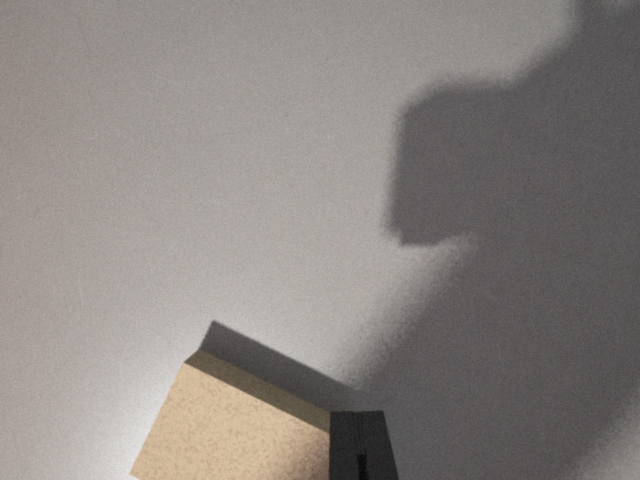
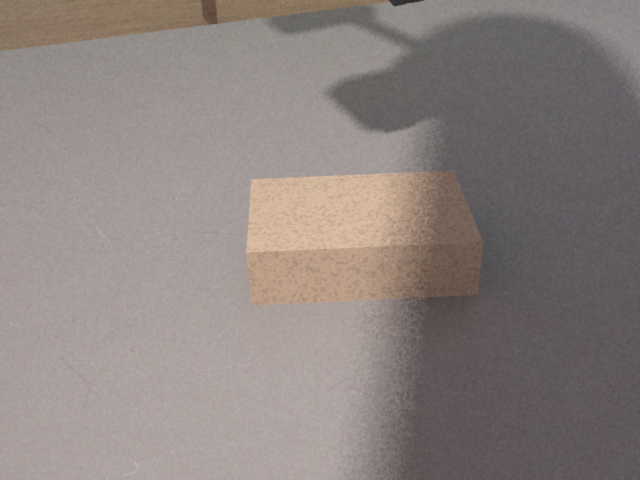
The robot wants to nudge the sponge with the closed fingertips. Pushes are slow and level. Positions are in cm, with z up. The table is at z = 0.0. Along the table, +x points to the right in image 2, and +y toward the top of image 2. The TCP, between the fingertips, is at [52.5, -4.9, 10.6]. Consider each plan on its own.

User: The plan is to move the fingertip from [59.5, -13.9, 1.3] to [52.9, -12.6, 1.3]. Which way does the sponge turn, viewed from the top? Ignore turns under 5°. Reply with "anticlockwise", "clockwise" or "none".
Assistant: none

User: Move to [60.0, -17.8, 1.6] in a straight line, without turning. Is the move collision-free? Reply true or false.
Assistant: true

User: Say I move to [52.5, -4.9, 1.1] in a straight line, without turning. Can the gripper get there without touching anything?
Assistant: Yes

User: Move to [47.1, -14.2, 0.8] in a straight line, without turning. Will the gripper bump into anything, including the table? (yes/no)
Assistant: yes
